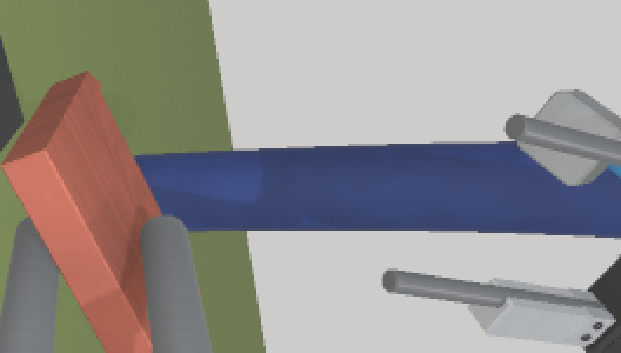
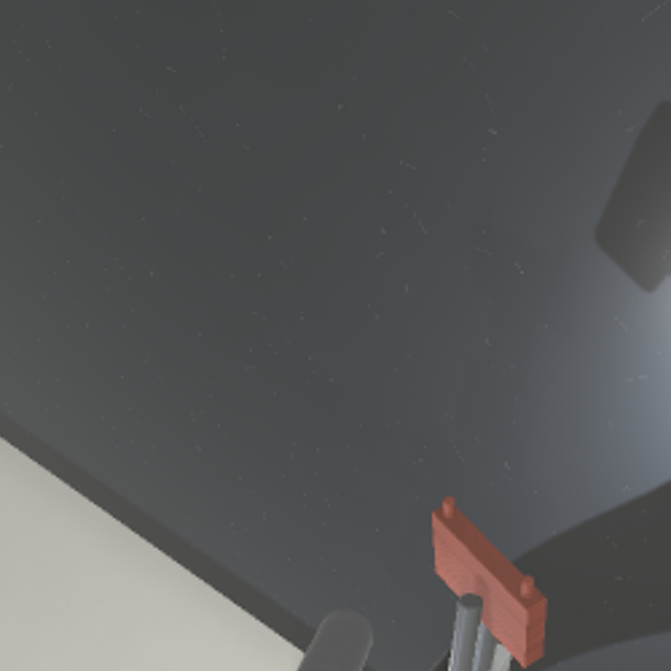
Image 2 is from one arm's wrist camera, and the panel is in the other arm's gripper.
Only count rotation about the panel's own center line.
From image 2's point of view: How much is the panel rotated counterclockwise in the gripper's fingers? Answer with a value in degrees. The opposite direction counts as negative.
-26.5
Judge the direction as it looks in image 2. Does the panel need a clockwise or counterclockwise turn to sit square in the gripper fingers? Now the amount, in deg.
counterclockwise, 26.5°
